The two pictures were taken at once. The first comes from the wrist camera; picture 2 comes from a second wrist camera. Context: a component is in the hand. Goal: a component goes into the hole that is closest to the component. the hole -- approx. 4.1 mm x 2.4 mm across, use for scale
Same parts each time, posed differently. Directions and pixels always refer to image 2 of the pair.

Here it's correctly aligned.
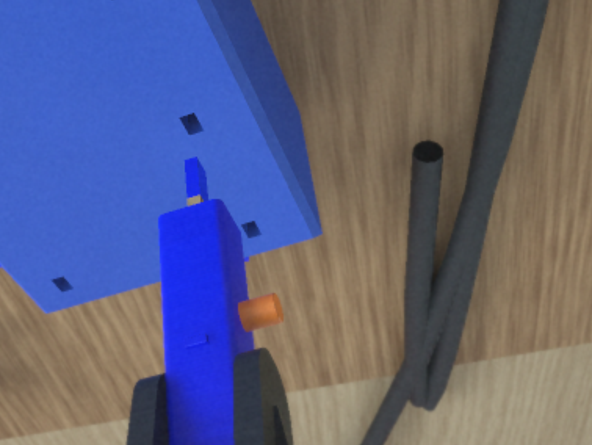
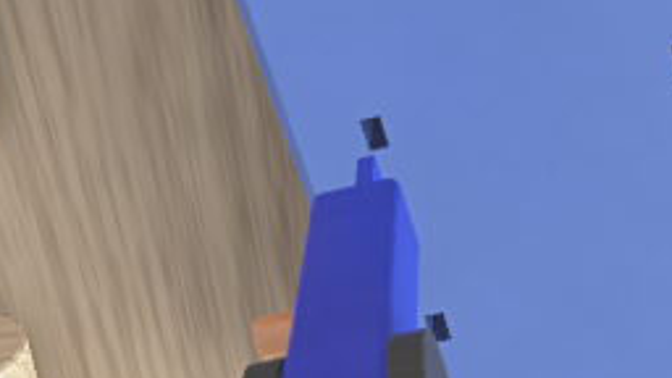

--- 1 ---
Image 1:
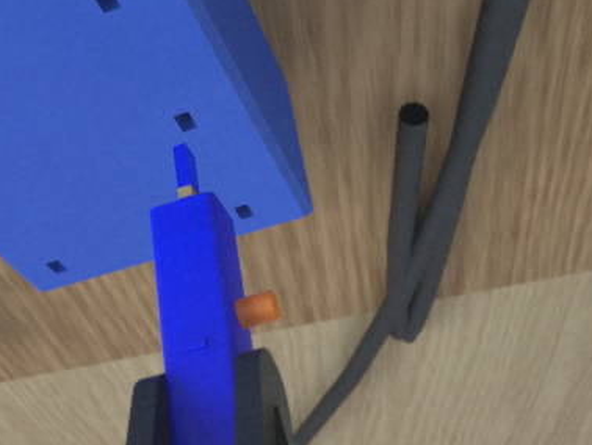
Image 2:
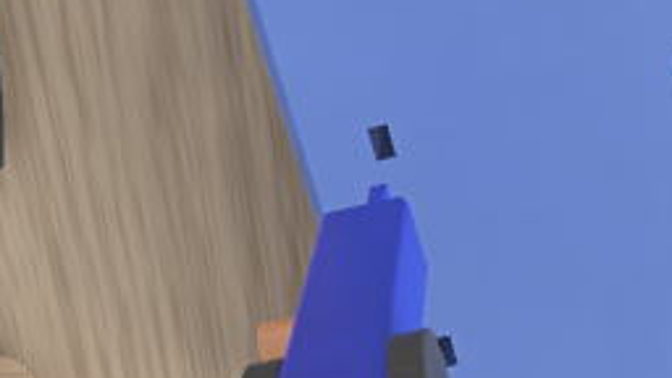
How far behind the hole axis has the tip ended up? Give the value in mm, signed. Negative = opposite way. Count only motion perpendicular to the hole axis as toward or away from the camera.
3

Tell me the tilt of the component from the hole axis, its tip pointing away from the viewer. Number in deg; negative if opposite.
-1

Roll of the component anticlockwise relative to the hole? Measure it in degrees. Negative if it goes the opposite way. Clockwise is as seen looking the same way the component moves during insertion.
0
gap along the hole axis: 8 mm

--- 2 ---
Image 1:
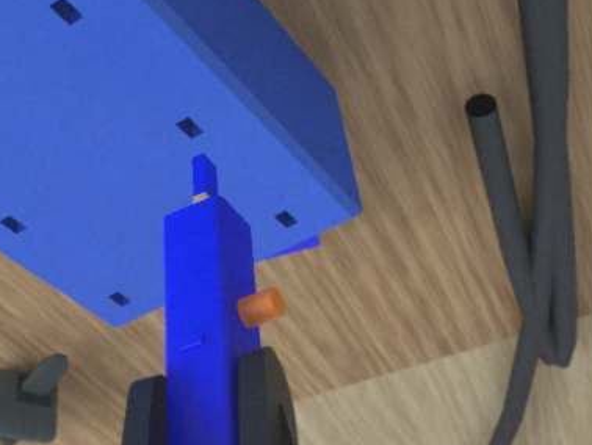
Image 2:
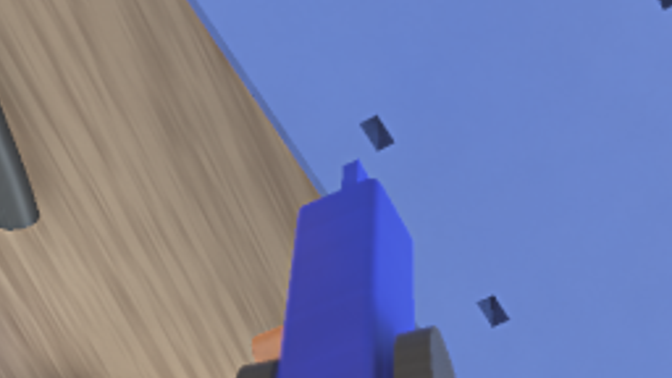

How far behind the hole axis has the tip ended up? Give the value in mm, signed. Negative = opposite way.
1

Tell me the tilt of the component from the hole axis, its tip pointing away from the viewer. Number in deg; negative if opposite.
1

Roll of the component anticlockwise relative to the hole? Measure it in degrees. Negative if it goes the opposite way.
-4
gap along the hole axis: 8 mm
